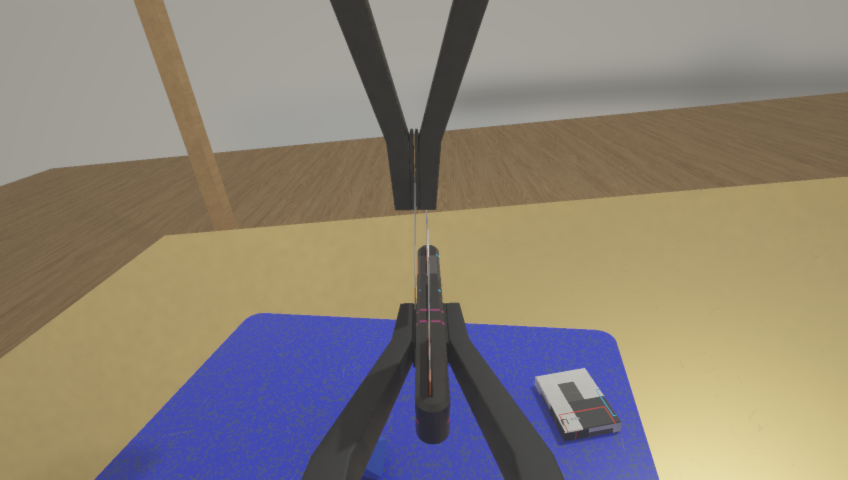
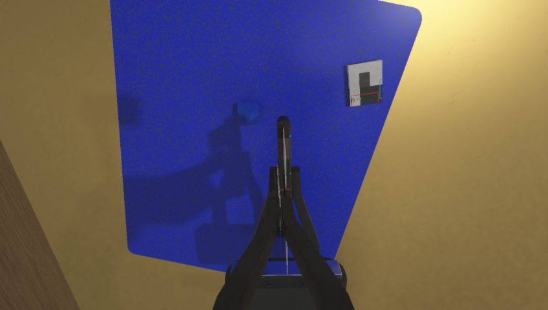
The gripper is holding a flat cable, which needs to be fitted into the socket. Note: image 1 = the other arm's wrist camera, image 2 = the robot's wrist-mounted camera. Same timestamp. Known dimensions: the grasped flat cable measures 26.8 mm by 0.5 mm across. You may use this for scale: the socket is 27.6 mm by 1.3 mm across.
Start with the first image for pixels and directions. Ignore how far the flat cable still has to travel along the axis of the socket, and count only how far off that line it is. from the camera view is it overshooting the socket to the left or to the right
to the left

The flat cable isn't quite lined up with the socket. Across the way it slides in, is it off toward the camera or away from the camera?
away

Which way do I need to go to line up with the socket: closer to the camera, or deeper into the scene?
Closer to the camera.

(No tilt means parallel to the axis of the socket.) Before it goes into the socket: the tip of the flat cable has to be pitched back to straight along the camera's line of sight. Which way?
Away from the lens
